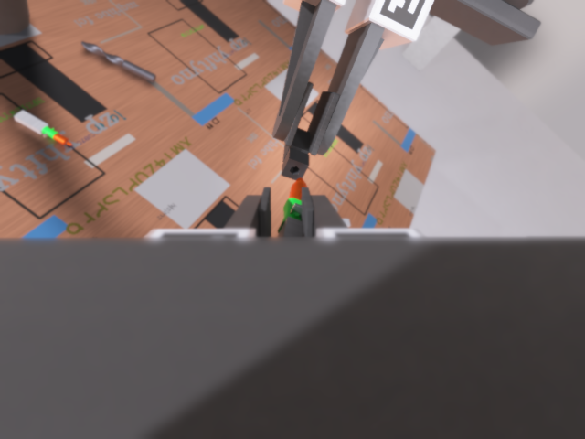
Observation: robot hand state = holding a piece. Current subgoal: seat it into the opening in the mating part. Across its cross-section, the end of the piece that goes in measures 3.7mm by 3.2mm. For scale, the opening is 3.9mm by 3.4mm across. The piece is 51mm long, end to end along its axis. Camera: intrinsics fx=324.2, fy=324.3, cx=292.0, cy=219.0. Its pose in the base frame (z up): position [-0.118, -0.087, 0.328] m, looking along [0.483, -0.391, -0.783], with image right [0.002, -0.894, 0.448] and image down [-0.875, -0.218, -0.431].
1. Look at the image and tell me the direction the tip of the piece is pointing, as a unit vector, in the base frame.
[0.94, -0.26, -0.22]
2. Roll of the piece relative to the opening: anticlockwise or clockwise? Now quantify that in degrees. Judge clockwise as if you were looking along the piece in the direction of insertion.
Can't tell exactly from this view: somewhere between 6° clockwise and 23° anticlockwise. A closer look or another angle would help.
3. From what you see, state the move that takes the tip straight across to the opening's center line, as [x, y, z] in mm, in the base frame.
[0.6, 2.8, 0.7]
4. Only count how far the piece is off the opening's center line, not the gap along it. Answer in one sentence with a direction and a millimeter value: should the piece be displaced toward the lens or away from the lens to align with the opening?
It should be displaced 1.9 mm toward the lens.
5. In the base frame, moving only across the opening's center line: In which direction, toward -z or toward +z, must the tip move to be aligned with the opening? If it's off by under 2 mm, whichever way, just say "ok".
ok
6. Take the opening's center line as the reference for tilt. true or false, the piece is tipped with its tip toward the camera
false
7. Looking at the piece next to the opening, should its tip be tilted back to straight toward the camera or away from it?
Its tip should be tilted back toward the camera.
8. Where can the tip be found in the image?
(300, 179)
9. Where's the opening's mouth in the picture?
(294, 170)
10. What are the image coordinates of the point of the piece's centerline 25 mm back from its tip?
(290, 227)
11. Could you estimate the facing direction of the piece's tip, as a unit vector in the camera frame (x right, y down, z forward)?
[0.14, -0.67, 0.73]
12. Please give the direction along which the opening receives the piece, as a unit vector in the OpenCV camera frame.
[0.05, -0.72, 0.69]
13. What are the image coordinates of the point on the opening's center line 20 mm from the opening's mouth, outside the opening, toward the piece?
(291, 209)
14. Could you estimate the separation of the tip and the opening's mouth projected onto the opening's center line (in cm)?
0.25 cm
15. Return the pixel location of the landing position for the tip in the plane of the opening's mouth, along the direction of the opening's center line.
(300, 175)
